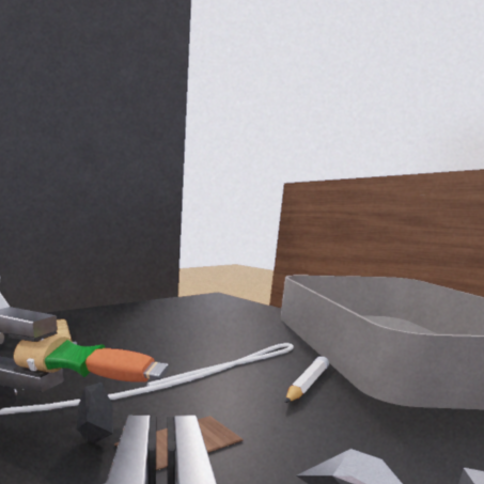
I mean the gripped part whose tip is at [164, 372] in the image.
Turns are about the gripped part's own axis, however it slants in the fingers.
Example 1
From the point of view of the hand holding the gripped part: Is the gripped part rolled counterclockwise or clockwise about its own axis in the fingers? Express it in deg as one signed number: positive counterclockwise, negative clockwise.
-17
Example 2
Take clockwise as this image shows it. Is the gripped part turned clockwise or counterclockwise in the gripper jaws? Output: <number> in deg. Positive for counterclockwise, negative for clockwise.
17
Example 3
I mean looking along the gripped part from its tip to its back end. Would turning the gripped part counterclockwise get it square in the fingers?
No
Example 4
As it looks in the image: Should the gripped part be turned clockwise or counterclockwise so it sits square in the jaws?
Clockwise
